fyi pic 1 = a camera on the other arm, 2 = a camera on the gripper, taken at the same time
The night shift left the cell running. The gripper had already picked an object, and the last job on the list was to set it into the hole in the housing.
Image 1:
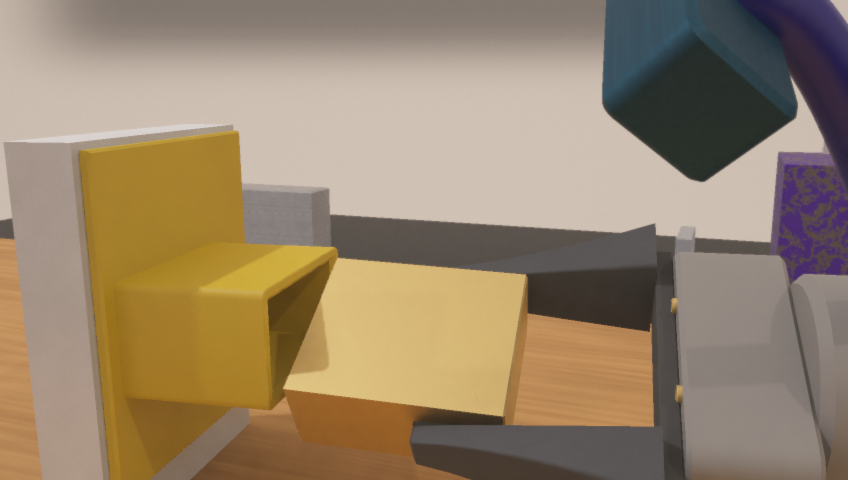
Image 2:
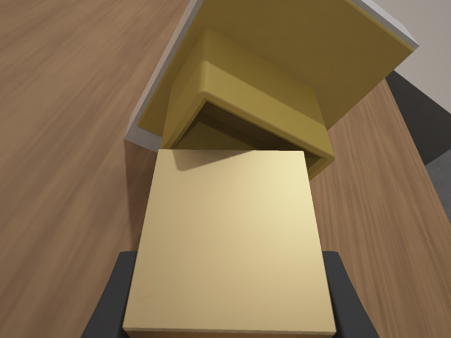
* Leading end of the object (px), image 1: (318, 346)
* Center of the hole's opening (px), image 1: (307, 320)
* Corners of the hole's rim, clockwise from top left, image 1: (270, 302), (334, 260), (336, 335), (274, 393)
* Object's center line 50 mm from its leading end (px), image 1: (461, 362)
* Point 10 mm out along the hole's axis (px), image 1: (334, 322)
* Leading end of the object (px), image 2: (230, 172)
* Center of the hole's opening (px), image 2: (248, 157)
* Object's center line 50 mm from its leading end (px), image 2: (229, 285)
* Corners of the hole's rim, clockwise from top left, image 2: (206, 104), (322, 161), (279, 197), (172, 153)
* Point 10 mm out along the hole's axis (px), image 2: (249, 174)
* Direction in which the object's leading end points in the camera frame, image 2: [0.02, -0.76, 0.65]
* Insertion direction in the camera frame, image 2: [0.00, -0.73, 0.68]
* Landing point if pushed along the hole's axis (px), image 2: (230, 163)
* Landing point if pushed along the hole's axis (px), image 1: (303, 344)
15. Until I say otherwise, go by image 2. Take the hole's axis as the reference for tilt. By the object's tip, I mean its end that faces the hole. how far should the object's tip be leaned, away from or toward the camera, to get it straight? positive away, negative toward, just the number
+2°
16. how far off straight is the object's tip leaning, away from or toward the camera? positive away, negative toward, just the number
-2°
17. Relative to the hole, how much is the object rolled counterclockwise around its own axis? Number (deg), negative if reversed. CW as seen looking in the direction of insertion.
32
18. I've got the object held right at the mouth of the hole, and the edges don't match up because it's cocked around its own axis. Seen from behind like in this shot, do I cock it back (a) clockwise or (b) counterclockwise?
a
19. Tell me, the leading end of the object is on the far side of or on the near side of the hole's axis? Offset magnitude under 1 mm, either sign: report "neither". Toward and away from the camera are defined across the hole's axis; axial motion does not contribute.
Far side
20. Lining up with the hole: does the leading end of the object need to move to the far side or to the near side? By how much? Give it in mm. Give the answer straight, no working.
Near side, 3.3 mm
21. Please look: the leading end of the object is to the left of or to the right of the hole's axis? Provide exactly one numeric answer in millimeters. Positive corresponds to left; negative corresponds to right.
7.9
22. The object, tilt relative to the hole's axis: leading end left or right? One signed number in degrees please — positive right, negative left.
1
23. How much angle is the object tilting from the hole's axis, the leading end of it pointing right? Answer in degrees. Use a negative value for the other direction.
1
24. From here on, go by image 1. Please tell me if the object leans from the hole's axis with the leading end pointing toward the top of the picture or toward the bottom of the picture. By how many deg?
Up, 2°
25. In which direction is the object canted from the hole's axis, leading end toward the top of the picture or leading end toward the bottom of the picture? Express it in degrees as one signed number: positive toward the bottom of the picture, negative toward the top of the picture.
-2
